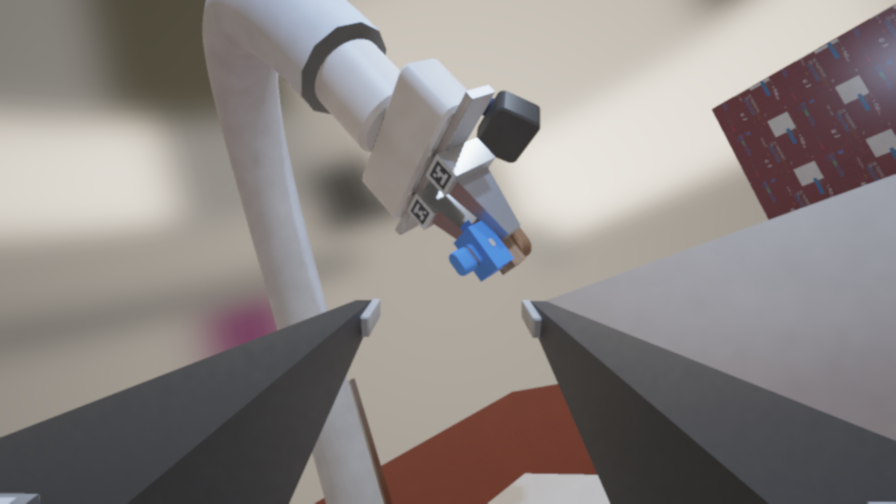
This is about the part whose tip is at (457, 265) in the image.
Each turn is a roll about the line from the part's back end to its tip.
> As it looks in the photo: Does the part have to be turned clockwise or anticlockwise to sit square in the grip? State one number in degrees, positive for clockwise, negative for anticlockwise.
-5
